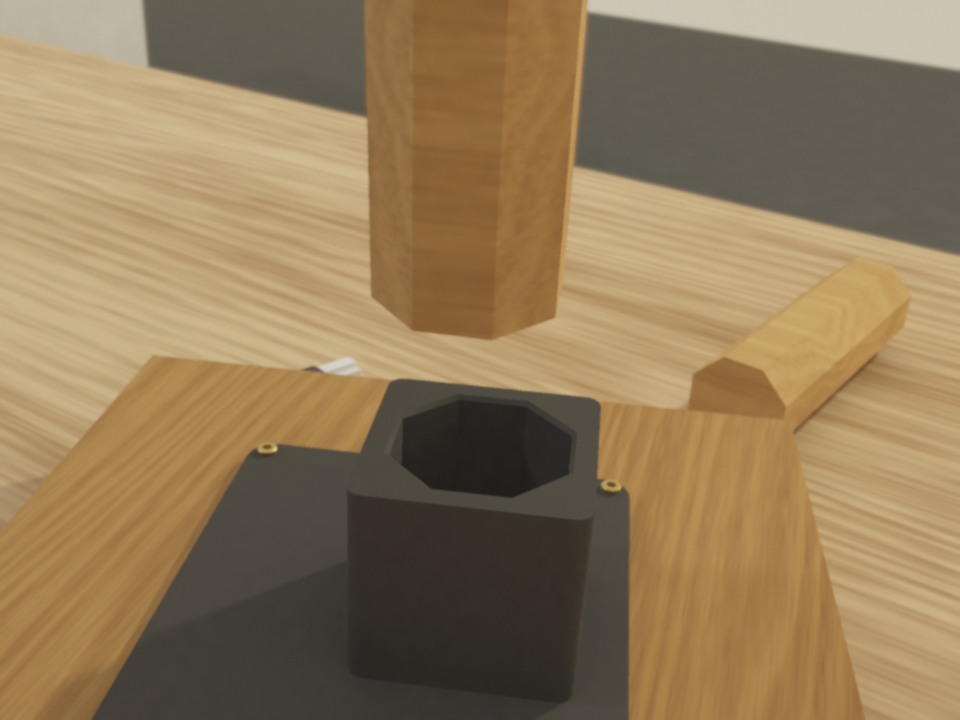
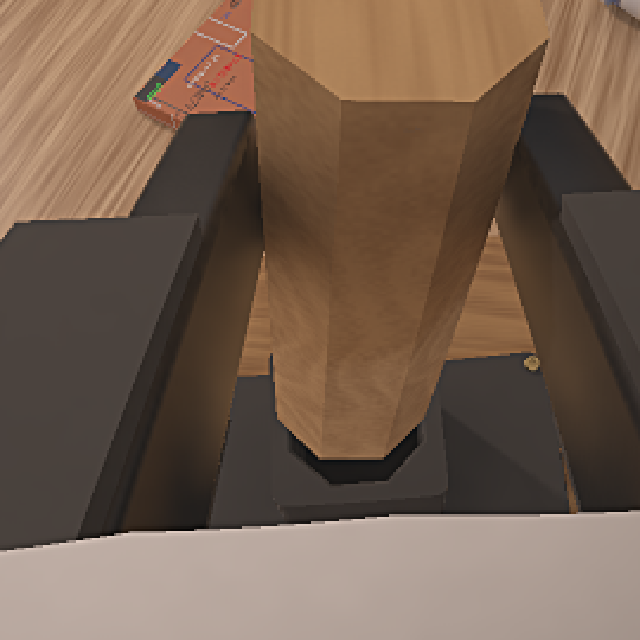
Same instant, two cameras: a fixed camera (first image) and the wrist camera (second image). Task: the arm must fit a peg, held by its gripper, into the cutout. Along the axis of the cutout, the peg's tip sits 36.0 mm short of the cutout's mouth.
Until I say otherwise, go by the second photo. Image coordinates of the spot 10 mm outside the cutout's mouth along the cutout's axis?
(353, 408)
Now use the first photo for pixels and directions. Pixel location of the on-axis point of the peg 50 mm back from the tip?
(477, 43)
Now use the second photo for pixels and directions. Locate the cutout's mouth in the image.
(355, 419)
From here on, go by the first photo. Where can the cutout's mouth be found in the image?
(482, 441)
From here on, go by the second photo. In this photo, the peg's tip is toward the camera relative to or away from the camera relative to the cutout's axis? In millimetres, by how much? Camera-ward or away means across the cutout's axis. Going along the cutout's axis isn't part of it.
toward, 4.7 mm
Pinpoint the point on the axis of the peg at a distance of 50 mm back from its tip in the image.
(362, 300)
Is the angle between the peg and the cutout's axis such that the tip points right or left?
left
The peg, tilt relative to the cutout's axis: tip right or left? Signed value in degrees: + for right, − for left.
-6
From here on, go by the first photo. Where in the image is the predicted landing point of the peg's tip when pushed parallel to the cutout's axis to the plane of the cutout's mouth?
(461, 440)
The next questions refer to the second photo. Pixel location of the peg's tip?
(350, 390)
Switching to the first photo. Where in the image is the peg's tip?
(468, 288)
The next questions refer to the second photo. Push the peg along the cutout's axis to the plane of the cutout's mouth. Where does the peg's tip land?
(357, 434)
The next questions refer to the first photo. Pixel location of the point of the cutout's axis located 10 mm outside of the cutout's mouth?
(485, 401)
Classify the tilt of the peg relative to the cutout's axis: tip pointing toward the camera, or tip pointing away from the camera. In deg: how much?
away, 6°
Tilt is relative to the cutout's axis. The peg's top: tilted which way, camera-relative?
Toward the camera.
